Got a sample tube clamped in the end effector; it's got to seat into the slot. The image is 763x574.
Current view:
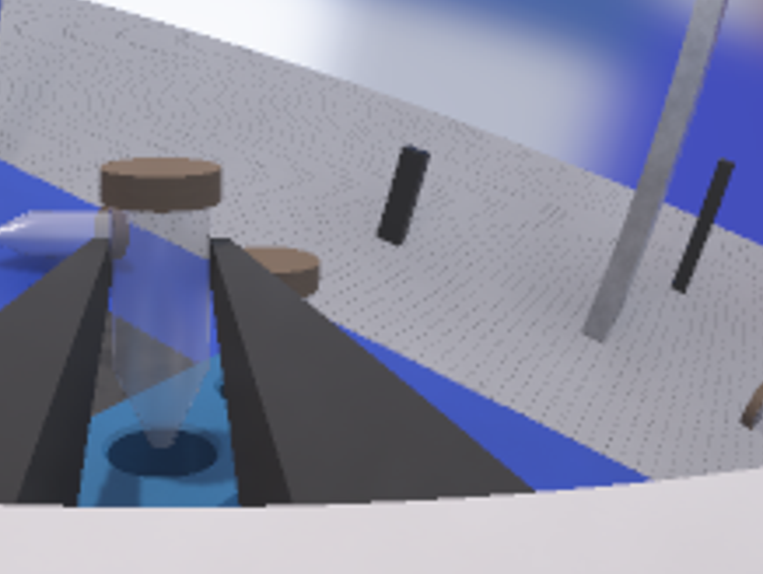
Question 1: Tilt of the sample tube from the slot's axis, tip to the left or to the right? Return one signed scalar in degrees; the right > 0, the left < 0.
0
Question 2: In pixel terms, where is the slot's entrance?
[162, 448]
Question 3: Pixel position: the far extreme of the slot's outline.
[161, 423]
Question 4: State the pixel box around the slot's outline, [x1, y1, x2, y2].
[107, 423, 217, 475]
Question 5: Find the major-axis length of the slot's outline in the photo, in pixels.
110
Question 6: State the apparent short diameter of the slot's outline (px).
51
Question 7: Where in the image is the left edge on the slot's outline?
[107, 448]
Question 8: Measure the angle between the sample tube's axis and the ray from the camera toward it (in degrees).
63
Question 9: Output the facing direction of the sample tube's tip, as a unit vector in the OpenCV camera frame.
[0.00, 0.96, 0.27]
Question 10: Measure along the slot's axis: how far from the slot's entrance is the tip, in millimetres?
1.2 mm
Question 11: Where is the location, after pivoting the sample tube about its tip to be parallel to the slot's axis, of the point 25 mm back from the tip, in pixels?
[160, 325]
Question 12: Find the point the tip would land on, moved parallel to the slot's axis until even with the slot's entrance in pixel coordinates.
[161, 447]
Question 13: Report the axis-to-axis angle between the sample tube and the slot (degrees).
0
